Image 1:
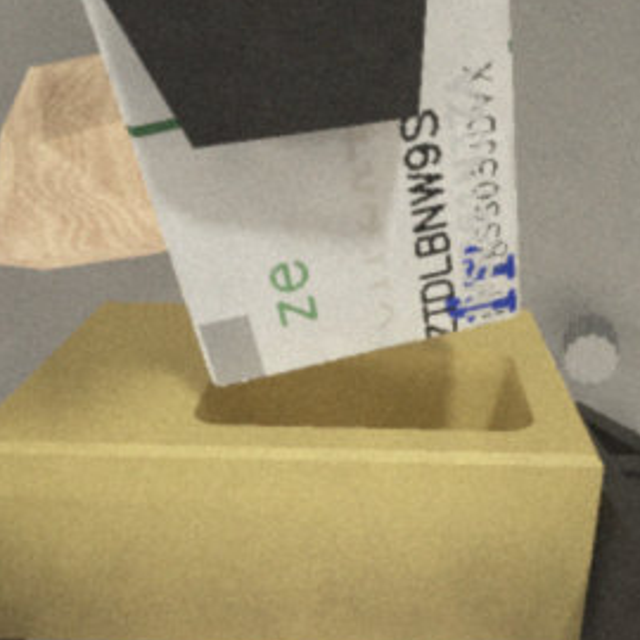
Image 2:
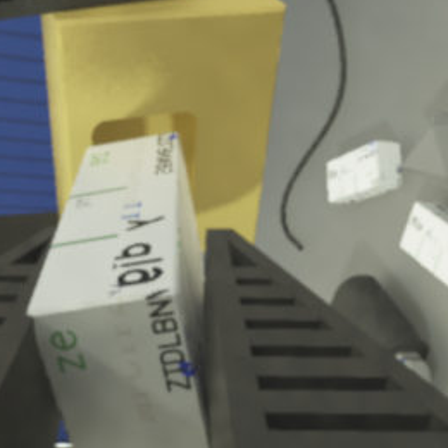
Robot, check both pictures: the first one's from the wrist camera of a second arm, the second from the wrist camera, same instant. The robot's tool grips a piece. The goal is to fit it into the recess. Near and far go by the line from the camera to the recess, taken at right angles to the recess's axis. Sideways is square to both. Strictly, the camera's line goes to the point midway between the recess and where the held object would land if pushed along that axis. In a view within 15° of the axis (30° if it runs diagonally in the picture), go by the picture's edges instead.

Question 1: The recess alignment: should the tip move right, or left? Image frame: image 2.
Right
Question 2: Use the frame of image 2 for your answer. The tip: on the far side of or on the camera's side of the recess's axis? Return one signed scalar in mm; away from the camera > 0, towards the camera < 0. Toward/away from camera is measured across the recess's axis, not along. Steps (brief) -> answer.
Image 2: tip at [146, 205], recess at [145, 186]
Image 1: tip at [352, 300], recess at [365, 383]
Let g be the gap along the axis, d the offset away from image 2's camera, and s the offset to the right in image 2
s ≈ -1.3 mm
In image 2 it looks 2.8 mm out along the axis: 0.57 g + 0.82 d + 0.01 s = 2.8
In image 1 it looks 6.3 mm out along the axis: 0.93 g + 0.14 d + 0.34 s = 6.3
Solving: g = 7.5 mm, d = -1.8 mm
Final answer: -1.8
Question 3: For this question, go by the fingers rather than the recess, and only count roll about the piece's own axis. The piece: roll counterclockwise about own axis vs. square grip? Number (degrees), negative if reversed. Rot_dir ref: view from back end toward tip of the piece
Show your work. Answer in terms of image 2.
Across its tip, its midline runs from [102, 213] to [191, 198]
Square in the fingers, that would run from [101, 205] to [192, 206]
So it's rolled about 11° counterclockwise
Final answer: 11
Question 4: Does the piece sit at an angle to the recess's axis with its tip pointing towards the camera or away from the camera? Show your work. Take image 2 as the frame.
Tip at [146, 205]
30 mm back along its center line: [135, 312]
If it were straight, that would be at [212, 335]
The difference has a component of 44.7 px towards the camera
At about 5.76 px/mm, that's 44.7 / 5.76 = 7.8 mm
Its back end leans asin(7.8 / 30) = 15° that way, so its tip points away from the camera
Final answer: Away
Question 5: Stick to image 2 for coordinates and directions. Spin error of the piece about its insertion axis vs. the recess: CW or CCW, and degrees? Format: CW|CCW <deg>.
CCW 11
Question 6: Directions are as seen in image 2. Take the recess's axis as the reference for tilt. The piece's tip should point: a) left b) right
a
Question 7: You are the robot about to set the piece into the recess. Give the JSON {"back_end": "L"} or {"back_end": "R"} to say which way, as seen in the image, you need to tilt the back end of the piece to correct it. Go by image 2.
{"back_end": "R"}
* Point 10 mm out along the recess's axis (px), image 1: [367, 261]
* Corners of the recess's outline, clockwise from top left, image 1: [227, 344], [510, 350], [539, 432], [187, 424]
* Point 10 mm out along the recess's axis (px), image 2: [162, 218]
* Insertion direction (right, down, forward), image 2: [-0.30, -0.58, 0.75]
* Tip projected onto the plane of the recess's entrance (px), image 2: [134, 181]
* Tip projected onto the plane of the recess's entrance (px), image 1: [351, 392]
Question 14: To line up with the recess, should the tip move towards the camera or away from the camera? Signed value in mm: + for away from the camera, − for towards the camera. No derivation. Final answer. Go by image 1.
1.8
